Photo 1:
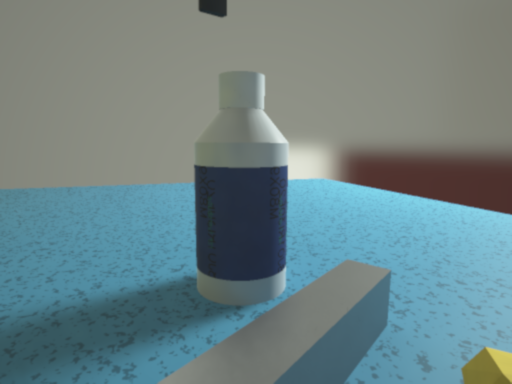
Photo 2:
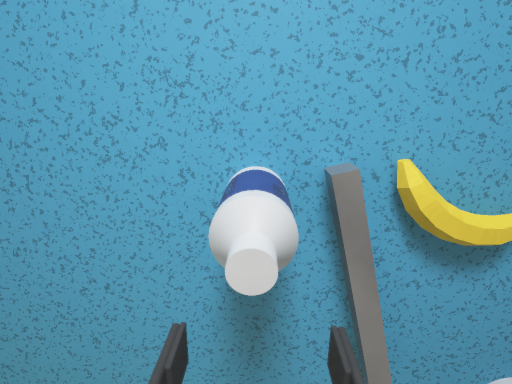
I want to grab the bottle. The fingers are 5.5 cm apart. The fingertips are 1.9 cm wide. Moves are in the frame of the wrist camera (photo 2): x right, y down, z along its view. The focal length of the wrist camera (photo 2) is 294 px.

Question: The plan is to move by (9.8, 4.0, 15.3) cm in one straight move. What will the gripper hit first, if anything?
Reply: Nothing

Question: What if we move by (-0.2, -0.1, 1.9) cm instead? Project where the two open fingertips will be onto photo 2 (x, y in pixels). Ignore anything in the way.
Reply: (192, 317) and (313, 320)

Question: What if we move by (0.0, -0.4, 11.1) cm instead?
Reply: (221, 263) and (292, 264)
